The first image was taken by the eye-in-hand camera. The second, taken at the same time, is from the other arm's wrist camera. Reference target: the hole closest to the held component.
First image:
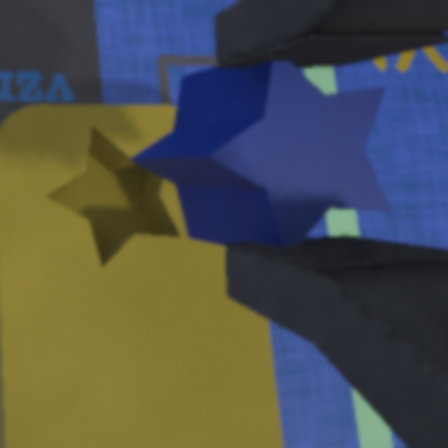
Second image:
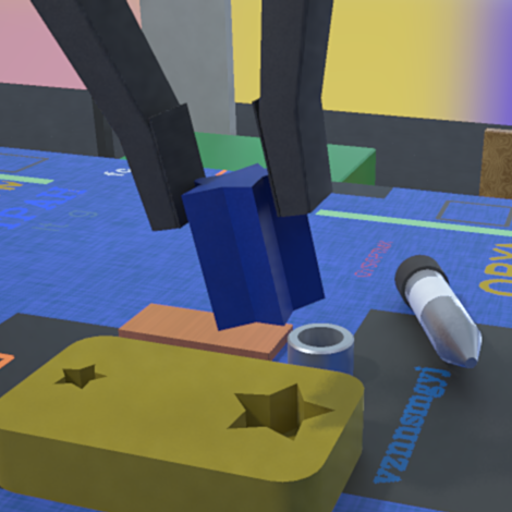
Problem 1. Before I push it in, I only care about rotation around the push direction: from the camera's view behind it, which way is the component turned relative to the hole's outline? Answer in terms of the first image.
Counterclockwise
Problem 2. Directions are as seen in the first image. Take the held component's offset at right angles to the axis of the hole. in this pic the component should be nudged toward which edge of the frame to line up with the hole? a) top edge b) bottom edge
b
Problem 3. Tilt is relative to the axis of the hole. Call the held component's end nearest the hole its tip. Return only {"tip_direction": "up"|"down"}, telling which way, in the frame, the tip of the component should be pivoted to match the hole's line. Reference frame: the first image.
{"tip_direction": "down"}
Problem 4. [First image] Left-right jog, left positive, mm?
7.2 mm
